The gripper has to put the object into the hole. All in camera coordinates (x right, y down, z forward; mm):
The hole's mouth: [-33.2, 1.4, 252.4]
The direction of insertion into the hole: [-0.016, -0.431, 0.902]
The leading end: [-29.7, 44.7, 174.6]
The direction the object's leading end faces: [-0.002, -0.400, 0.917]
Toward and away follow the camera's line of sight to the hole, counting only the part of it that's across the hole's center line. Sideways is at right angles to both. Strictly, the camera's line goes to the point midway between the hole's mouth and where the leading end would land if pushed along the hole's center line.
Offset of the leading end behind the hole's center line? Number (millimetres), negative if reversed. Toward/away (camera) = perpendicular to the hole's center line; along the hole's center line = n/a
4.8
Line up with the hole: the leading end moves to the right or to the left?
Left
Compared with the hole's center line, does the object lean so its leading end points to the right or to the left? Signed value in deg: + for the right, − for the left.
1
